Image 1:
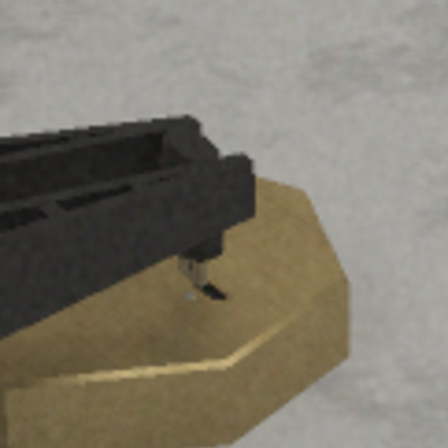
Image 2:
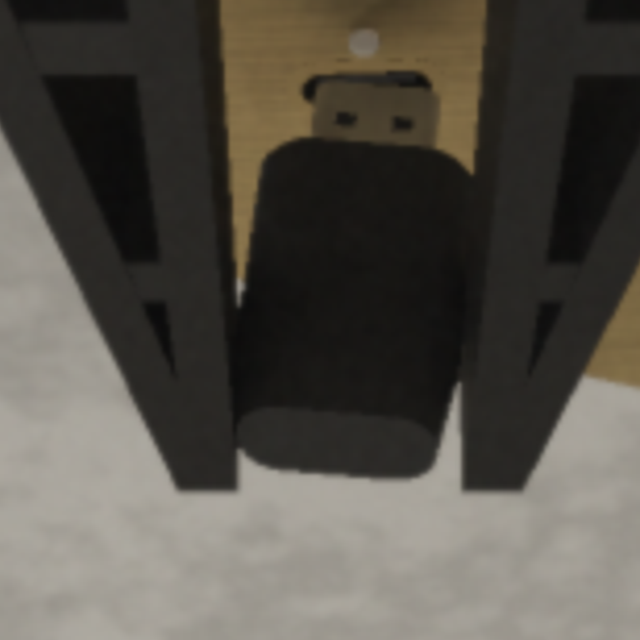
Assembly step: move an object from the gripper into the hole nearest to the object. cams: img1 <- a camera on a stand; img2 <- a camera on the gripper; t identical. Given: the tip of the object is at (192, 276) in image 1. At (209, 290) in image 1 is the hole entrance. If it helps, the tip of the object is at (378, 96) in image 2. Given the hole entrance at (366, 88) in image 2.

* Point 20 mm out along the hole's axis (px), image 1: (207, 189)
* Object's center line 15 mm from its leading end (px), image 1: (192, 203)
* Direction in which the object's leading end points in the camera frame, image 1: [-0.09, 0.82, 0.57]
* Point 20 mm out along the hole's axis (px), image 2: (368, 339)
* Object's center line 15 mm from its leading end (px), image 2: (356, 282)
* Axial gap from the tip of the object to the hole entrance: 3 mm
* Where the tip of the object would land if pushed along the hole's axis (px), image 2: (378, 54)
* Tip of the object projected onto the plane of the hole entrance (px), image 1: (192, 293)
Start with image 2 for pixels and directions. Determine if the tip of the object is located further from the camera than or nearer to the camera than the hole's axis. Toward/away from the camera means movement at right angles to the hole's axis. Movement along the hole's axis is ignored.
Nearer
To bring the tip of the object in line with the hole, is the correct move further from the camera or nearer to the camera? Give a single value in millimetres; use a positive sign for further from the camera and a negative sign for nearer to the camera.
+3
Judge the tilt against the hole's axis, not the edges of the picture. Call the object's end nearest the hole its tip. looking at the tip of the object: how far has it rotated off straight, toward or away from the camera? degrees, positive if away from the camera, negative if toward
+2°
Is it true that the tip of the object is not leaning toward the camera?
Yes
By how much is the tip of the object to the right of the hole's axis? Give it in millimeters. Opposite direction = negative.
+1
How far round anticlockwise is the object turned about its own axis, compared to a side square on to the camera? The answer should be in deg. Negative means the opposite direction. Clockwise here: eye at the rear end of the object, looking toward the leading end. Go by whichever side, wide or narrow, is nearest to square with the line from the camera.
+4
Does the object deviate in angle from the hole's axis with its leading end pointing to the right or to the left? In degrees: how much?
6° right
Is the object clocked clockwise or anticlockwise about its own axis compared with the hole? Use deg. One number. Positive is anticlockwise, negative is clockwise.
-3
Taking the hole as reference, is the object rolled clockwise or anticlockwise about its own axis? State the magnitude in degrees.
3° clockwise
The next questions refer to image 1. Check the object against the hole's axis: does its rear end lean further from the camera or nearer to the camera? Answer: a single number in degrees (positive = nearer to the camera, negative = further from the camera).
+6
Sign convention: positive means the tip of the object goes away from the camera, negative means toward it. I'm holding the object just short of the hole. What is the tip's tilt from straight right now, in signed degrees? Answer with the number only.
6
